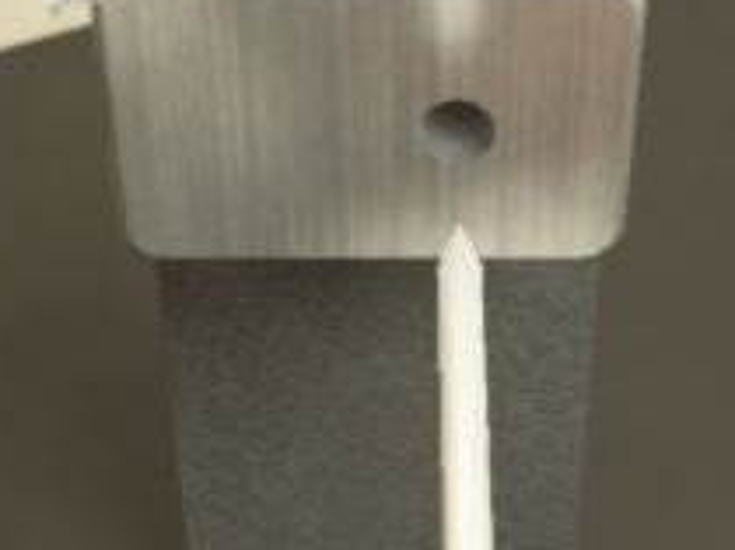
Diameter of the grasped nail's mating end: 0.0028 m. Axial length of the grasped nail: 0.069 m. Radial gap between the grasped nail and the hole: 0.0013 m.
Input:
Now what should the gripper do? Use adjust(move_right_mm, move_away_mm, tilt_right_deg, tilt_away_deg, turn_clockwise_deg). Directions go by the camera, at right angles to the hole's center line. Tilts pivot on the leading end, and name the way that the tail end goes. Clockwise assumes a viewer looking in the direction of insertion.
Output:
adjust(0.1, -0.5, 0, 0, 0)
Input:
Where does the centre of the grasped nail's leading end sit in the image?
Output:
(458, 227)
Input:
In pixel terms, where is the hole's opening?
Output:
(457, 131)
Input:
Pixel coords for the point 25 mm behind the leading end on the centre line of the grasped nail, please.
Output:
(466, 504)
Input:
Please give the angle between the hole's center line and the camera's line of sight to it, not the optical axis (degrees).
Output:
37 degrees
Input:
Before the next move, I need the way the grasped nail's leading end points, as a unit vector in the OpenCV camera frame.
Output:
[0.00, -0.69, 0.73]
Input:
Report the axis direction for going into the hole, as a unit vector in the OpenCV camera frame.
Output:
[0.00, -0.69, 0.73]
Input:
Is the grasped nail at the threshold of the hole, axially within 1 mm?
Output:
no
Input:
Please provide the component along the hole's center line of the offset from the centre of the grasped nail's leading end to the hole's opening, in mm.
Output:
10.0 mm
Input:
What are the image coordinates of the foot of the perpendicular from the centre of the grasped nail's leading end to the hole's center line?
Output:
(460, 221)
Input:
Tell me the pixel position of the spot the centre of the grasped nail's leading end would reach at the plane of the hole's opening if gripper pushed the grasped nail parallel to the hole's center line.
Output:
(455, 137)
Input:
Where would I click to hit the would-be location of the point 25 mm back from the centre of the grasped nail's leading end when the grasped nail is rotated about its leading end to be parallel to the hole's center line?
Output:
(466, 504)
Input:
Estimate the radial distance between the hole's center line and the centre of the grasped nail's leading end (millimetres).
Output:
0.5 mm
